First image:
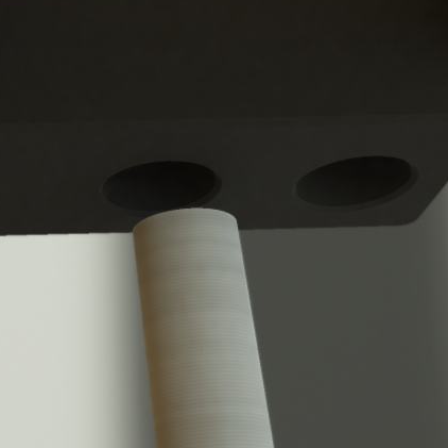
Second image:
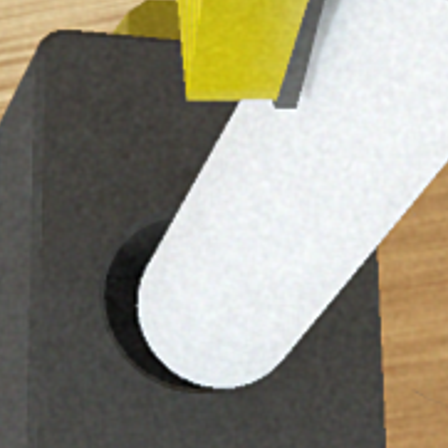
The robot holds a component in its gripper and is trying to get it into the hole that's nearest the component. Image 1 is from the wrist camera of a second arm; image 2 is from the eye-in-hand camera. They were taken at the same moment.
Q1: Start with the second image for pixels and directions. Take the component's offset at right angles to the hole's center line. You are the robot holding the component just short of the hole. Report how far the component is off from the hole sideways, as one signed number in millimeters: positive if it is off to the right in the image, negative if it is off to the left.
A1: +1 mm

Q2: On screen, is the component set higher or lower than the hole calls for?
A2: lower

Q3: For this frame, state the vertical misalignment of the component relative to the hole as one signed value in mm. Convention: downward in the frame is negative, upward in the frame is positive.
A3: -3 mm

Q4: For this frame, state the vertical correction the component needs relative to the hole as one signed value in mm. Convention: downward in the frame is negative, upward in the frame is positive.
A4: +3 mm

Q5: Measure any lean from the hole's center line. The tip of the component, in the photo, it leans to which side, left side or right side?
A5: right

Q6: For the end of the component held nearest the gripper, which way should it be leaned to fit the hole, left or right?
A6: right
